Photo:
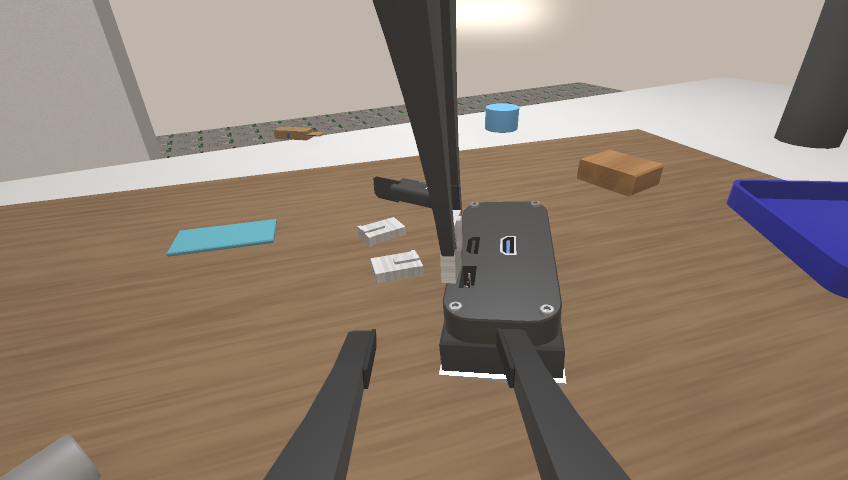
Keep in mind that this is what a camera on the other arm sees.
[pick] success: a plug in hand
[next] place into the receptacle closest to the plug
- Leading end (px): (451,274)
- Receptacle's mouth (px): (468,276)
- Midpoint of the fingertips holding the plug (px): (452,234)
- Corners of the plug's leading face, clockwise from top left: (448,265), (461,266), (455,284), (441,283)
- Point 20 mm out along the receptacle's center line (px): (465,231)
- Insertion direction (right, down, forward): [0.10, 0.87, 0.48]
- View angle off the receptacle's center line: 56°
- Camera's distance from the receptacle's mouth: 16.7 cm
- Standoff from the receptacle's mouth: 0.9 mm
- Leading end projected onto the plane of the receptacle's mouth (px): (452,276)

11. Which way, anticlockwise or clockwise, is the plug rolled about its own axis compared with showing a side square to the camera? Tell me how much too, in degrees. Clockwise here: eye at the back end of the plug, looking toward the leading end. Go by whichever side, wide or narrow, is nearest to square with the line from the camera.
Clockwise, 10°

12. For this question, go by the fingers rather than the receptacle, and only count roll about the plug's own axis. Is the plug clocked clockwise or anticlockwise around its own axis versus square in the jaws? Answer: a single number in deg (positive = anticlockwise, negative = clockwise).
-2

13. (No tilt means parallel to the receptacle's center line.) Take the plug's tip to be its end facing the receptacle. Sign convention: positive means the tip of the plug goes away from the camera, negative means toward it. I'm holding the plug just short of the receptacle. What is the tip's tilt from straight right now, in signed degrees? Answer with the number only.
-5

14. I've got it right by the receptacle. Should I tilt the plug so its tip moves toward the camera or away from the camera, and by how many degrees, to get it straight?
Tip away from the camera, 5°

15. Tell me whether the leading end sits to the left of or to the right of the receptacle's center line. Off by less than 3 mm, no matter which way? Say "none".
Left

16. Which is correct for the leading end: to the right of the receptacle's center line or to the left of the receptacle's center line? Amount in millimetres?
Left, 6.3 mm
